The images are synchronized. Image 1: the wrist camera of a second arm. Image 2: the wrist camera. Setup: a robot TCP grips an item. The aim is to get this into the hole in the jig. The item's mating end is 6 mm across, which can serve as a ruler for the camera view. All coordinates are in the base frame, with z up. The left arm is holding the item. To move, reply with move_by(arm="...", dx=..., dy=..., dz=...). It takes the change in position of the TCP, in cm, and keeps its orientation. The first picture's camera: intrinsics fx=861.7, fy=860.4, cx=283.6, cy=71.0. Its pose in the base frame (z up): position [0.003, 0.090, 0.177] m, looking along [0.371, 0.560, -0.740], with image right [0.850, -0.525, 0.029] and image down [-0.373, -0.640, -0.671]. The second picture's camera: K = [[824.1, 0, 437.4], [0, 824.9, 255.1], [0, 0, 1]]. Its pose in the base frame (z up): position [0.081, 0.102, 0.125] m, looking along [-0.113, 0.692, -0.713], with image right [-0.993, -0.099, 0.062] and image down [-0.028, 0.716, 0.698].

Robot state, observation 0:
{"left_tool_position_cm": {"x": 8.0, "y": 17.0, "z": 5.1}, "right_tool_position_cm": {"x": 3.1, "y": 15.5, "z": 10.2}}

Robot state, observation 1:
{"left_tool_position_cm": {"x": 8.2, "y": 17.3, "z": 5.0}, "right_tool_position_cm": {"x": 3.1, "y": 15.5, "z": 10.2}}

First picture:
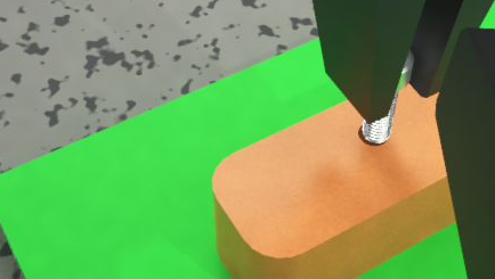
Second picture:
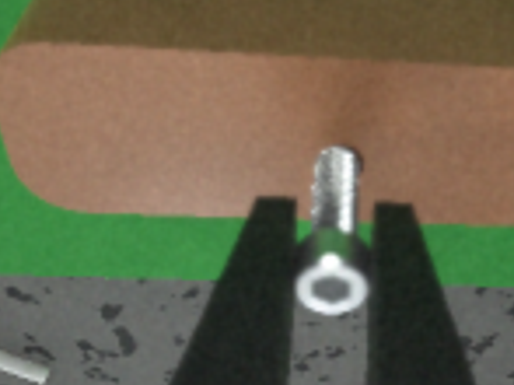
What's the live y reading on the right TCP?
15.5 cm
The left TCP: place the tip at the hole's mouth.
move_by(arm="left", dx=-0.1, dy=0.0, dz=0.0)
